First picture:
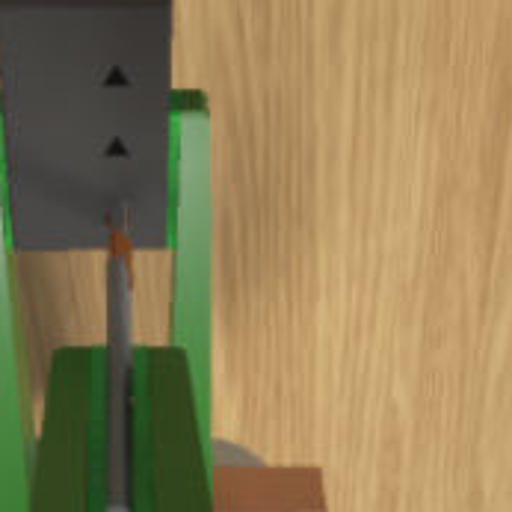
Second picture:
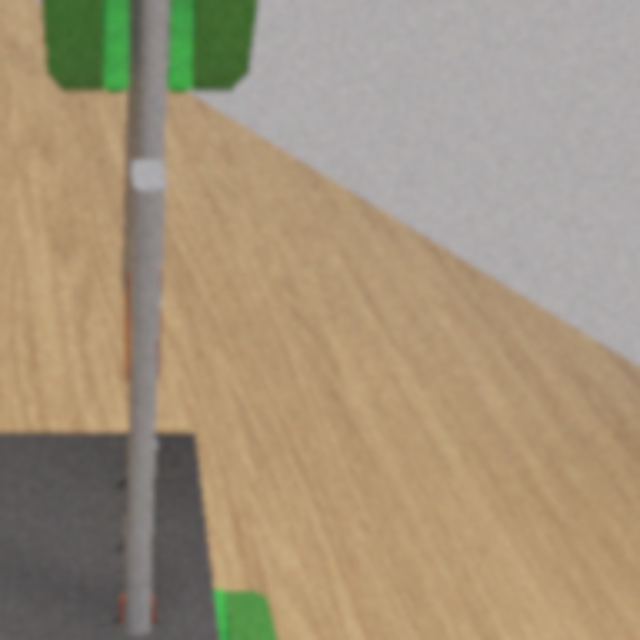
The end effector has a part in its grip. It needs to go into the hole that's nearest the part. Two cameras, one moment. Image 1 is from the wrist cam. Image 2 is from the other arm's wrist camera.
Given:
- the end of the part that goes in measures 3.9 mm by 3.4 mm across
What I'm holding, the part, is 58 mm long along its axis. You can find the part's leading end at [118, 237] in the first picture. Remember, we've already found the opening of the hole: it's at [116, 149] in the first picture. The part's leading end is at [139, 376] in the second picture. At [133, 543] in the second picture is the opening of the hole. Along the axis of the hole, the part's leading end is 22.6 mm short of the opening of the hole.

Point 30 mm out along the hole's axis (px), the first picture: [117, 260]
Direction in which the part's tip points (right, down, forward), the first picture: [-0.02, -0.71, 0.70]
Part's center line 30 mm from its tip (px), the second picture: [146, 85]
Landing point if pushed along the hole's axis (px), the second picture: [134, 549]
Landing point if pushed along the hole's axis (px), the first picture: [117, 155]
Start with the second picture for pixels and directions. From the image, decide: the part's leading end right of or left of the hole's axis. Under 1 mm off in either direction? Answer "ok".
ok
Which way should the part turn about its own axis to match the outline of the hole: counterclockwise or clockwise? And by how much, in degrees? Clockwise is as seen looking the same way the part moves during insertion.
Hard to tell from this view: somewhere between 34° clockwise and 2° counterclockwise. A closer look or another angle would help.
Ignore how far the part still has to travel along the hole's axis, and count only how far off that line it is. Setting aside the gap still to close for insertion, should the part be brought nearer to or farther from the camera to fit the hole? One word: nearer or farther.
farther
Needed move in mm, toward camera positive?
-1.2 mm
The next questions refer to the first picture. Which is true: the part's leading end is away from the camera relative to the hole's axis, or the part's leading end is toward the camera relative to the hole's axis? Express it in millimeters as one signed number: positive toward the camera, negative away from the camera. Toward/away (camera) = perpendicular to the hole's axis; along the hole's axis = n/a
-1.2
